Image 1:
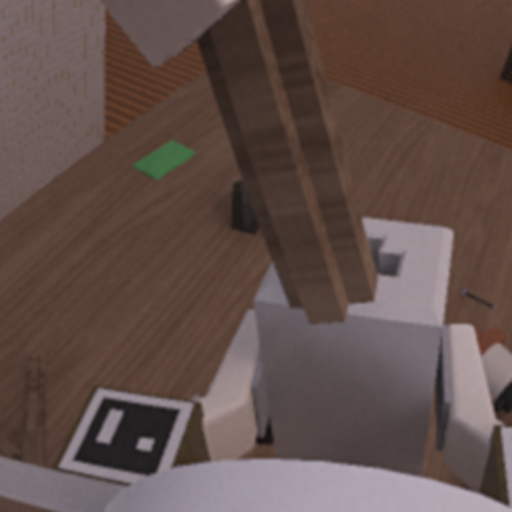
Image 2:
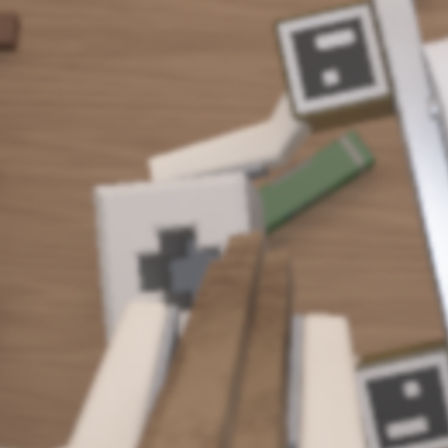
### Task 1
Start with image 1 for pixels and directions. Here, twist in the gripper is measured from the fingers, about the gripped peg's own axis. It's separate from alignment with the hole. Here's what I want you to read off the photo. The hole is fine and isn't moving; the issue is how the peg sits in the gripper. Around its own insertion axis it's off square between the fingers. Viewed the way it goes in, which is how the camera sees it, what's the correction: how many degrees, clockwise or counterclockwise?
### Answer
13 degrees clockwise

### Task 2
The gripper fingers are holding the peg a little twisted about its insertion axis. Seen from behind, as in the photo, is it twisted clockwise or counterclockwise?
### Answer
Counterclockwise

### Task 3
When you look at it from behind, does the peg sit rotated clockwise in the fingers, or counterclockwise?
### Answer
counterclockwise

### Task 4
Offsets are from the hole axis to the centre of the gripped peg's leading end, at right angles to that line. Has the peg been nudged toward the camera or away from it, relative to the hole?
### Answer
Toward it

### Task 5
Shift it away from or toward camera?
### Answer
Away

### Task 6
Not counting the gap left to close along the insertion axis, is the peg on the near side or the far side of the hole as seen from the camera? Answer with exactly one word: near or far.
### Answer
near

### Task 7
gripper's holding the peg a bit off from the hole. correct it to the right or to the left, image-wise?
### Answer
to the right

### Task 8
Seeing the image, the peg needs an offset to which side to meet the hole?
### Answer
The right

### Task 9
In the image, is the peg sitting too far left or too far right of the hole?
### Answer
Left

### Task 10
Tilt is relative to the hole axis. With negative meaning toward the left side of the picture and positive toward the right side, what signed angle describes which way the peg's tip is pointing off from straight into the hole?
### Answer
+14°

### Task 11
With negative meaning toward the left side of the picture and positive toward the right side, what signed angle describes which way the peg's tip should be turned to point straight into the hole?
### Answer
-14°

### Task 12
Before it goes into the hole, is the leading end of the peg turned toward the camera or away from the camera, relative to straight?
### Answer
toward

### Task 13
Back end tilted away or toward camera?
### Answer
away
